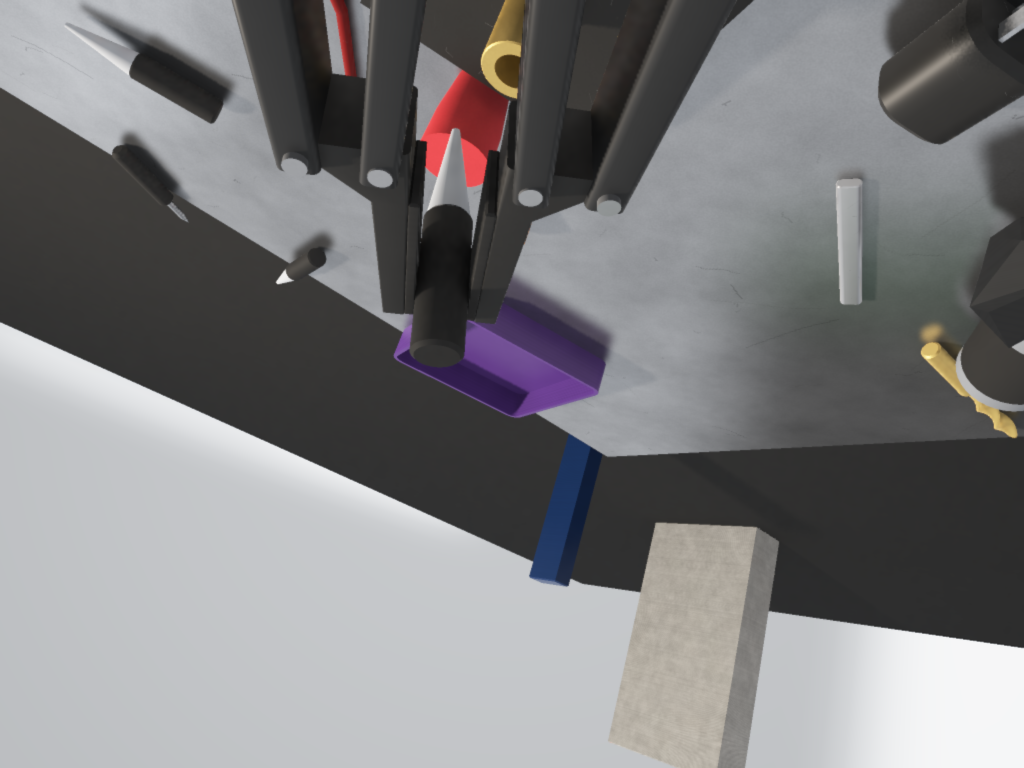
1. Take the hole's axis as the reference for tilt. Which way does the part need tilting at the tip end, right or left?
Right

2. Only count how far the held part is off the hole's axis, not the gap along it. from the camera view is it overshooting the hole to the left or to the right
to the left

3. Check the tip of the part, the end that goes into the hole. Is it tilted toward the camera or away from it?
Away from it

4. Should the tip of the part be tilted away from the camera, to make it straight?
No
